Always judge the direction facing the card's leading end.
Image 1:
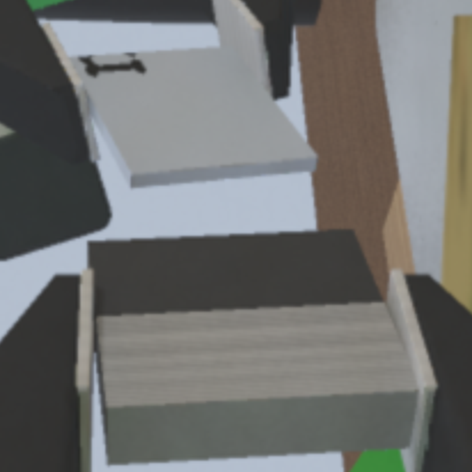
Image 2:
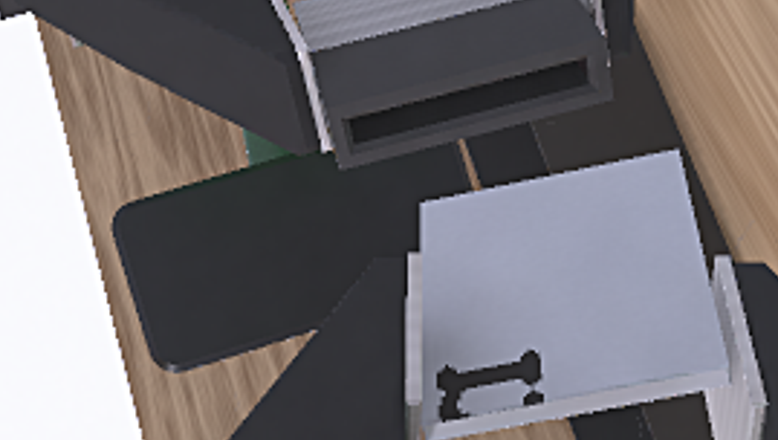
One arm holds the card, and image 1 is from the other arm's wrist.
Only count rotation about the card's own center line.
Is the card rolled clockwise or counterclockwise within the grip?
clockwise
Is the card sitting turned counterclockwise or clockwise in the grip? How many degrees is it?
15° clockwise
